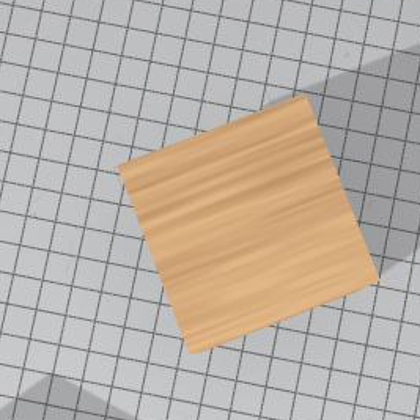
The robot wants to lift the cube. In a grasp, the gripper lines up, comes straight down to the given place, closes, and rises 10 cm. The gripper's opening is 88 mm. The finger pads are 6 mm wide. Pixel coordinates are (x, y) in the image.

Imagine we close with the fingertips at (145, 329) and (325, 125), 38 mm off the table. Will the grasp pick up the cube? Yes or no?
Yes
